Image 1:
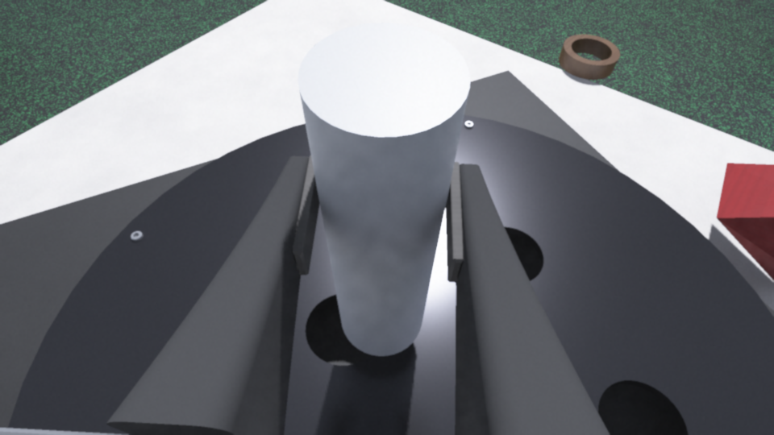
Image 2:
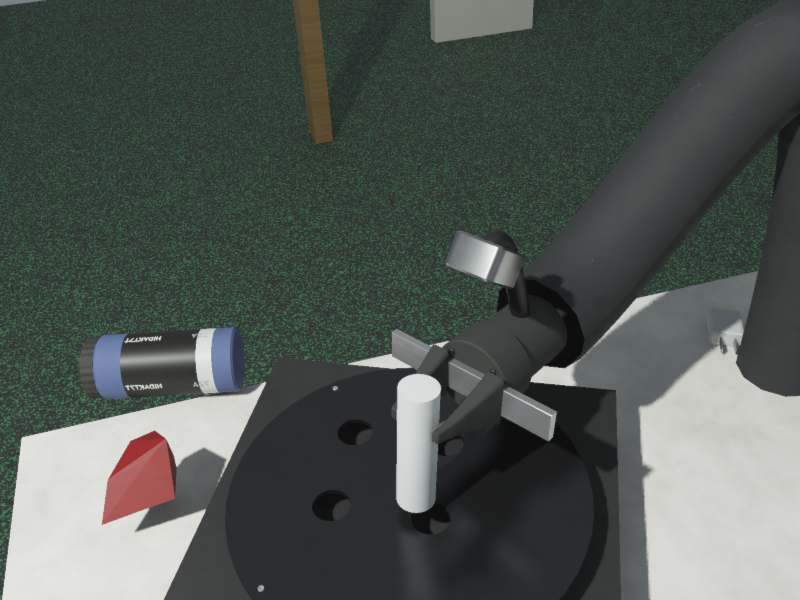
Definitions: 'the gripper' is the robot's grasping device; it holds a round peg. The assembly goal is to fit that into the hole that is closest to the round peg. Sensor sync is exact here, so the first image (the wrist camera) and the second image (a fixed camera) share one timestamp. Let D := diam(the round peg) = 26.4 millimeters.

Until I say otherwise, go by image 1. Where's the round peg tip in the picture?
(381, 315)

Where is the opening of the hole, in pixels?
(344, 327)

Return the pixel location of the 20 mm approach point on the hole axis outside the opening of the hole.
(341, 299)

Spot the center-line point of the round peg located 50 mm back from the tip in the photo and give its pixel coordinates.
(382, 234)

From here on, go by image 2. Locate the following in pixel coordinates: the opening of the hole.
(430, 518)

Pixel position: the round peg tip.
(415, 497)

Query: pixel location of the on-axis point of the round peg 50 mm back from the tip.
(417, 444)

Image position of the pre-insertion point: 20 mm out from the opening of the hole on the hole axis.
(429, 499)

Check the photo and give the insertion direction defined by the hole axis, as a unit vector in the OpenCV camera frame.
[0.05, 0.80, 0.60]

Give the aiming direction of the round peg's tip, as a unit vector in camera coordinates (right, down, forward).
[-0.01, 0.83, 0.56]

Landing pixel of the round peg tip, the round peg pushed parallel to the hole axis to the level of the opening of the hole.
(416, 508)

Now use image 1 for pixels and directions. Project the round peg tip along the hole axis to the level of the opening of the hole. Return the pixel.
(381, 330)

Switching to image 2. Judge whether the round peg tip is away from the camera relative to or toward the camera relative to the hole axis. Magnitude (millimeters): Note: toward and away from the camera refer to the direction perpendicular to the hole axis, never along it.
away, 9 mm

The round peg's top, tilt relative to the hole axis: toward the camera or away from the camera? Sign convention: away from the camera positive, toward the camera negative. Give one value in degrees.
3

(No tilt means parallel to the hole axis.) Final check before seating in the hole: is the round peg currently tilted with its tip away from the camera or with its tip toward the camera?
It is tilted with its tip 3° toward the camera.

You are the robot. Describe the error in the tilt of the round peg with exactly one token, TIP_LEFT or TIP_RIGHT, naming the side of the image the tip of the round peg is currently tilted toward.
TIP_LEFT
